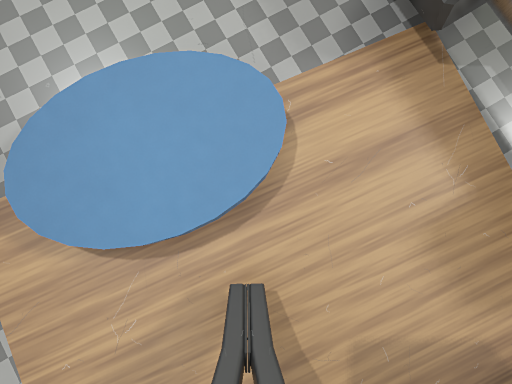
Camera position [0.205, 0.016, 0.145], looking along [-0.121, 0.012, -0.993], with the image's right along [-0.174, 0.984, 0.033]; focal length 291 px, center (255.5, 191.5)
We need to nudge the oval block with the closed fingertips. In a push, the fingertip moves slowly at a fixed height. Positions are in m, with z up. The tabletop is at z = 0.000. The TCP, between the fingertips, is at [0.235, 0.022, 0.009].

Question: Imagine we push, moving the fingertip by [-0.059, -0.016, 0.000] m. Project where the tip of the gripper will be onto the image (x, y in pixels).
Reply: [236, 161]

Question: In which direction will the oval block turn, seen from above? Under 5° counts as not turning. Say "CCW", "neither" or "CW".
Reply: CCW

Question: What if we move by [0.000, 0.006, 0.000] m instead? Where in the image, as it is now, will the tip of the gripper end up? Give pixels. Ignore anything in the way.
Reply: [260, 297]

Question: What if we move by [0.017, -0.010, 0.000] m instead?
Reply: [218, 331]

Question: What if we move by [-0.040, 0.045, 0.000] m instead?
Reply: [356, 222]

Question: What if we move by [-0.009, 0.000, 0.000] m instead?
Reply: [250, 273]
